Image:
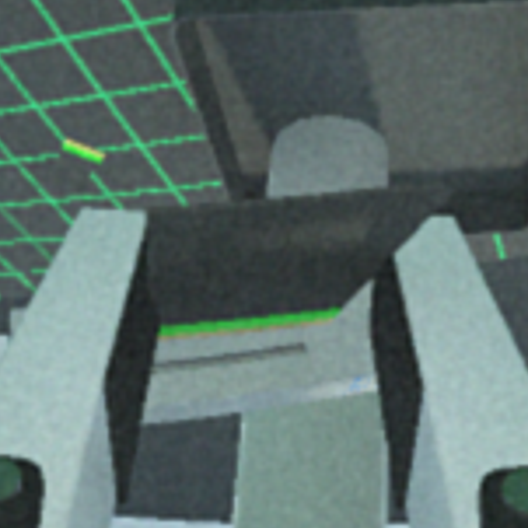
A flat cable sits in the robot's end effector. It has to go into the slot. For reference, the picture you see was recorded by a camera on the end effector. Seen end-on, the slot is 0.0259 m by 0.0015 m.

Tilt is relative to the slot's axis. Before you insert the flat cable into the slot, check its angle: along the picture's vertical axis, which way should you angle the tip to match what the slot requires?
Down
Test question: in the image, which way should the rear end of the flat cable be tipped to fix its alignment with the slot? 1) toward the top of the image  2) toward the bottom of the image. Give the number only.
1
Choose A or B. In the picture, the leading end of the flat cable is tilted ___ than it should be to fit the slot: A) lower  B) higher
B
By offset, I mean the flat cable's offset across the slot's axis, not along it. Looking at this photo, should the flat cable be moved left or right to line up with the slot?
It should be moved left.
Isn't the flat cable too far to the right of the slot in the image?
Yes
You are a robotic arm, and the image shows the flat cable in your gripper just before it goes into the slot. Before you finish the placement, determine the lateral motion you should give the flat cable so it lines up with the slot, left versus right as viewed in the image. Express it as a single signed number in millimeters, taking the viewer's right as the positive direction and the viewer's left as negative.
-2.8 mm
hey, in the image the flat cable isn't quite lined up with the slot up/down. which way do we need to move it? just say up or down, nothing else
down
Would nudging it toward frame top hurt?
Yes
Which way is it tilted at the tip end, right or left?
left
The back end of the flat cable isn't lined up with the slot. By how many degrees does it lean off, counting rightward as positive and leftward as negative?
+3.6°
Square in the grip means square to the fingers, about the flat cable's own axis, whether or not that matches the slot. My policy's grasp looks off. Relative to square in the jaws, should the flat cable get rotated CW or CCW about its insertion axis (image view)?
CW
